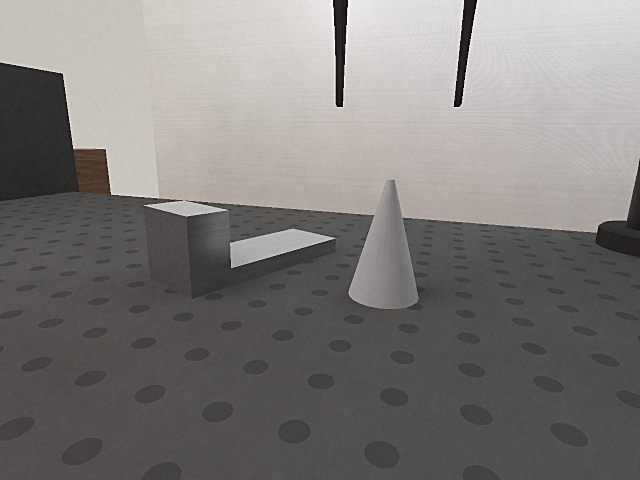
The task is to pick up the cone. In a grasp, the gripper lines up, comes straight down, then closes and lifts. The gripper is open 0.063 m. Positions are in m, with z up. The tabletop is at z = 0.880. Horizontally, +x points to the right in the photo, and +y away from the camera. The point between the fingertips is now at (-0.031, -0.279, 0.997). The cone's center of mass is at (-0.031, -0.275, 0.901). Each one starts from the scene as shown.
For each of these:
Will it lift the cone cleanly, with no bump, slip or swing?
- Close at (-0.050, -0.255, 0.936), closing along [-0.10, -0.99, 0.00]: No.
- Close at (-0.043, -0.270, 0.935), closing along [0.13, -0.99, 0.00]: No.
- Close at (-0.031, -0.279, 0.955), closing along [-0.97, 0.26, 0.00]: No.
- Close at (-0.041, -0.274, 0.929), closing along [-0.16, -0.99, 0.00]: No.
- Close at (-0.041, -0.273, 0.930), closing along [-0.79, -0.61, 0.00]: No.
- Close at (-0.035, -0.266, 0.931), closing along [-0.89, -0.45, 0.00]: No.
